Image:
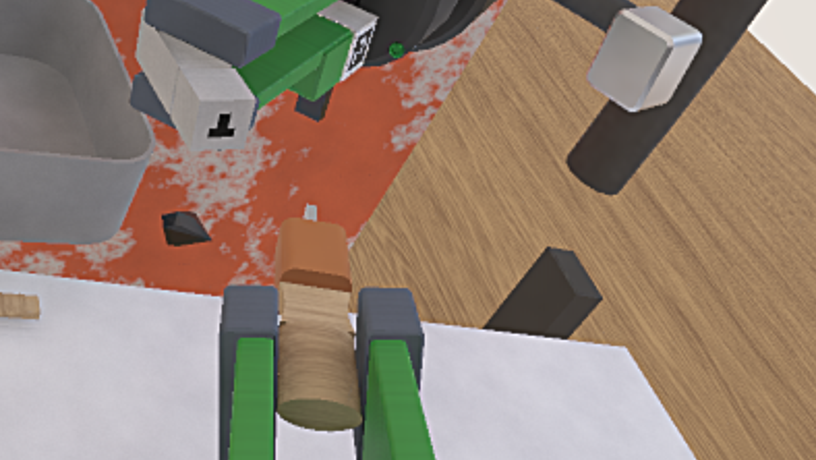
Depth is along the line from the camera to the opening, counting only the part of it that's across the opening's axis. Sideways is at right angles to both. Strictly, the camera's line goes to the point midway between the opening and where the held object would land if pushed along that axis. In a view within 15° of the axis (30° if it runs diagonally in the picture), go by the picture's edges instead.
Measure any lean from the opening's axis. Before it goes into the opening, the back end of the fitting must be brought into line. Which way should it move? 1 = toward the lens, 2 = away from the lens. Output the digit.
2
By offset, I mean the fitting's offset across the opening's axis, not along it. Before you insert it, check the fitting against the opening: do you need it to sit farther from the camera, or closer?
Closer
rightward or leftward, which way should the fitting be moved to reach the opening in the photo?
leftward
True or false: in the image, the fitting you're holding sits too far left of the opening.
False
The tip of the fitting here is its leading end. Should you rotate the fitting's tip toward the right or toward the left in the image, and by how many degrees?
Toward the left, 15°
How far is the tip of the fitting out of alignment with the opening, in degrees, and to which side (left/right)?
15 degrees, right
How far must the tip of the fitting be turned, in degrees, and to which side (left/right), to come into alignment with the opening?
15 degrees, left
